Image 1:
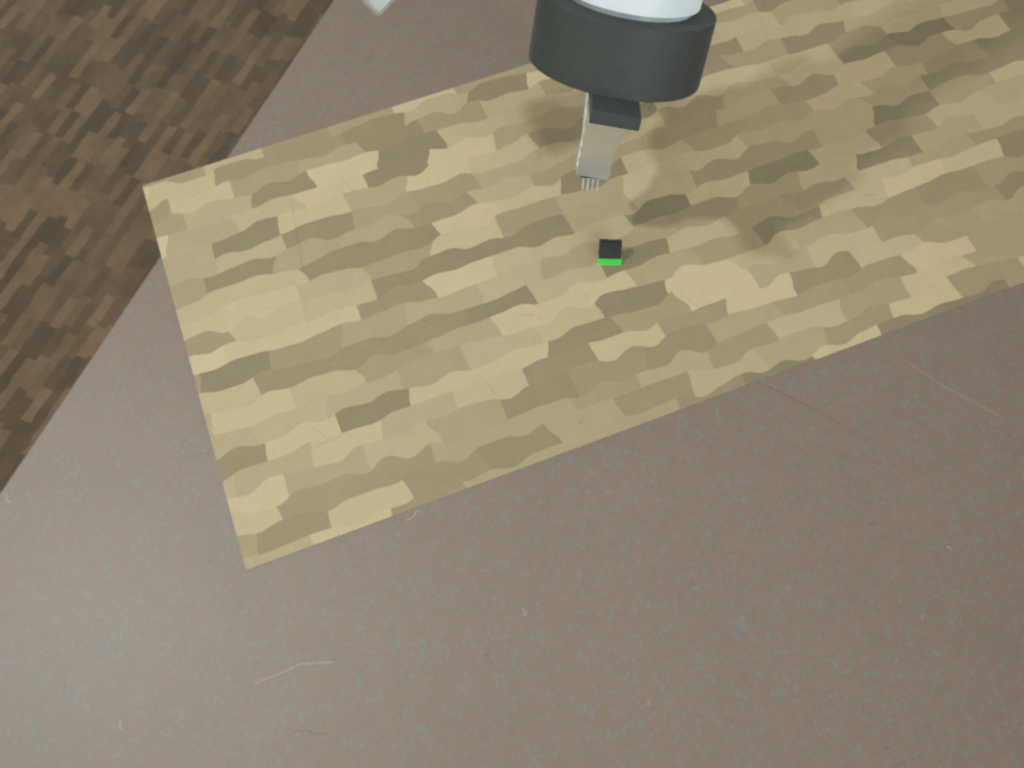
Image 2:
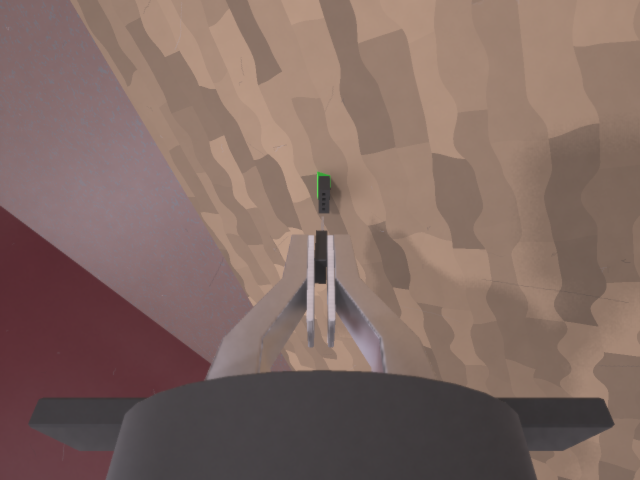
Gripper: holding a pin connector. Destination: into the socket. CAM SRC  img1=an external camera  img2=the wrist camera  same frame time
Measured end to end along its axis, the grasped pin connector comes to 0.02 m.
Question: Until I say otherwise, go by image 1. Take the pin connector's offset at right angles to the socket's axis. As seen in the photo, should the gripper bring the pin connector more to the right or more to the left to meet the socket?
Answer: It should bring it more to the right.
